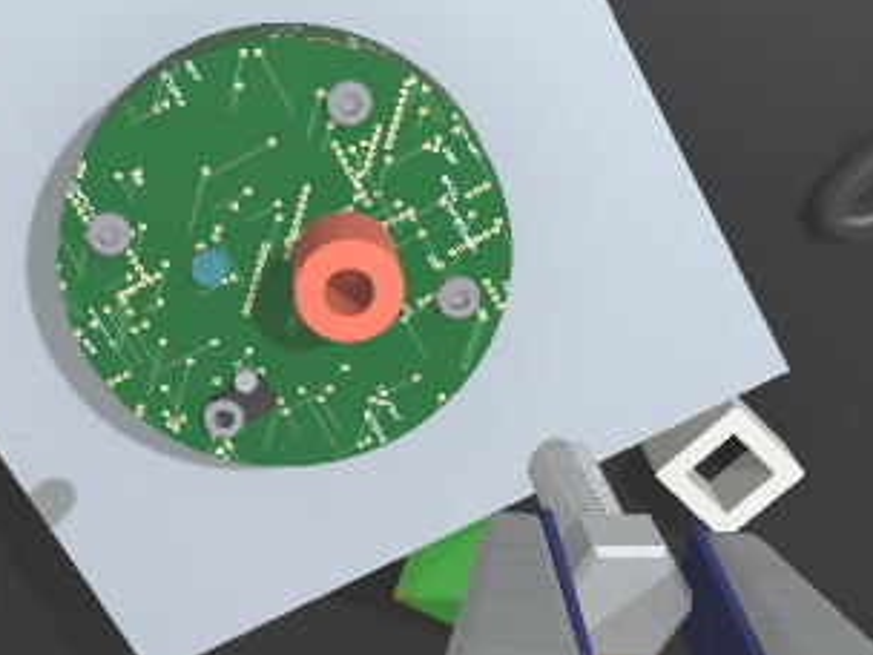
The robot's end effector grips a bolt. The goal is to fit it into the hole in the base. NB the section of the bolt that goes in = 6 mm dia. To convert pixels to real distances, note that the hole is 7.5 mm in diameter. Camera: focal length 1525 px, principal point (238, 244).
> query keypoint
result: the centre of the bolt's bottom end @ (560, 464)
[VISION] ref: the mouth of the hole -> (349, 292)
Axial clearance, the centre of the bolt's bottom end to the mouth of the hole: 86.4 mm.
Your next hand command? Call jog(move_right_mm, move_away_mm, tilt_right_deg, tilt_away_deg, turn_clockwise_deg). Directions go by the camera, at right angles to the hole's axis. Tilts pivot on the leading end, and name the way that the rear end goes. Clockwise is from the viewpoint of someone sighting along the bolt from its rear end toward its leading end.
jog(-18.0, 12.5, -2, 1, 0)
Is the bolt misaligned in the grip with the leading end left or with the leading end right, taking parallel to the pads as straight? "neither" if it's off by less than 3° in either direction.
Left
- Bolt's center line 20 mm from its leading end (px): (614, 581)
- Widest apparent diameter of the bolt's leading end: 66 px
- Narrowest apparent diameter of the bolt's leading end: 58 px
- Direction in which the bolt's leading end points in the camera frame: [-0.01, -0.31, 0.95]
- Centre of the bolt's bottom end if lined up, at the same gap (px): (393, 625)
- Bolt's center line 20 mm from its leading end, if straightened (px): (607, 586)
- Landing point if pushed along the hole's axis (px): (451, 183)
